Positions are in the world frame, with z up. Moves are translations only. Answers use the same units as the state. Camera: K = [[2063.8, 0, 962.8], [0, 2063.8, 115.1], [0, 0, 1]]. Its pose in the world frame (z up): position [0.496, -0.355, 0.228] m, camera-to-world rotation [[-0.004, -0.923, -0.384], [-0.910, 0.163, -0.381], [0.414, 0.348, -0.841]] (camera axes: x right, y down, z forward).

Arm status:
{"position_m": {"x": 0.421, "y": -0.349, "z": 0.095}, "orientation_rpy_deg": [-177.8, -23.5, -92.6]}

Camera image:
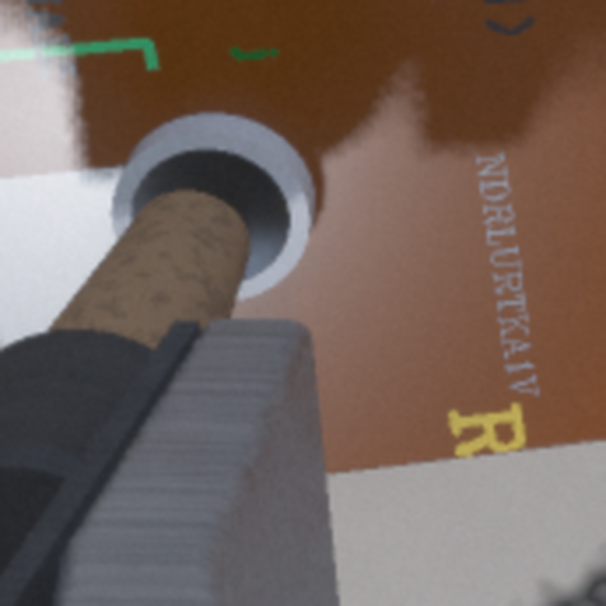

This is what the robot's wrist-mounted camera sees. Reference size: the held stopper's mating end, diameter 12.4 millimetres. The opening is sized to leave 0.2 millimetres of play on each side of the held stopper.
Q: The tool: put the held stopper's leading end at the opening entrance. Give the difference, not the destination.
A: {"x": 0.001, "y": -0.002, "z": -0.001}
